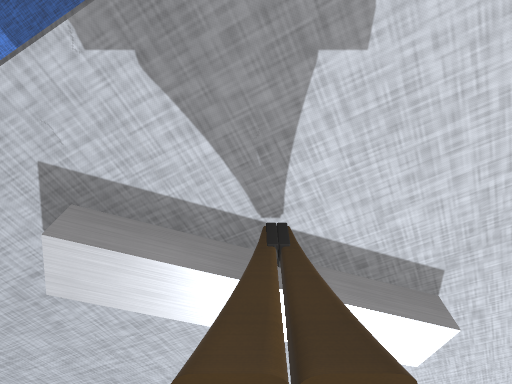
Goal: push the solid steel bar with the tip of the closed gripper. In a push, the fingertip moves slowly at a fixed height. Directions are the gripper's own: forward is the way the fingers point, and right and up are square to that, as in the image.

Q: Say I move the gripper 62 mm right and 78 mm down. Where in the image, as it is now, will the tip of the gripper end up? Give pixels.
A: (367, 326)

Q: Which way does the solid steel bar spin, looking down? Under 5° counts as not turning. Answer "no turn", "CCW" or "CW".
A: CW
